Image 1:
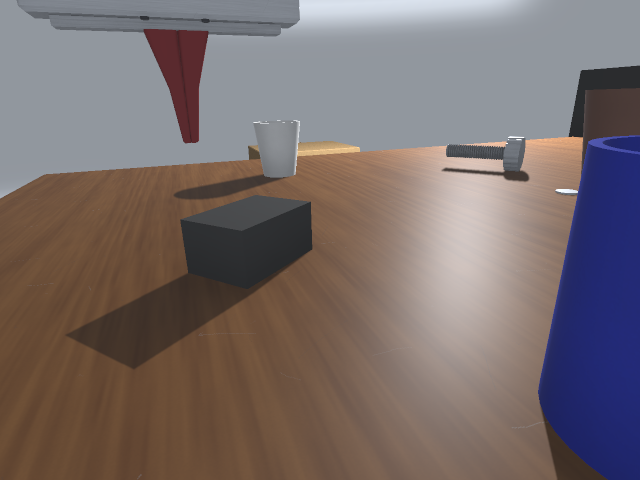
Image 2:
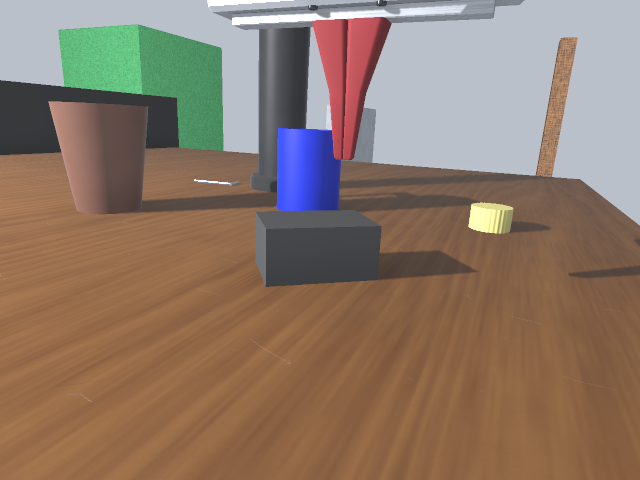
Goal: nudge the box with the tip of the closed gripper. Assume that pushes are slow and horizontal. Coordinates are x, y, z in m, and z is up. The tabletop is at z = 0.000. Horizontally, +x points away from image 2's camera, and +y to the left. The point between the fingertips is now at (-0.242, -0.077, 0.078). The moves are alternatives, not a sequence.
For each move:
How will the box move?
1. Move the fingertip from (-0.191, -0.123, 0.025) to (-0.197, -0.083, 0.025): It slides along with almost no turn.
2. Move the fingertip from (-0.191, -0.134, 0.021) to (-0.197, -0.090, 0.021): It slides along with almost no turn.
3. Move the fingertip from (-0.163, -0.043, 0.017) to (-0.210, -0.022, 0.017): It slides, and turns counterclockwise by about 30° (seen from above).
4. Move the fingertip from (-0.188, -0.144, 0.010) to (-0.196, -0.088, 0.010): It slides along with almost no turn.
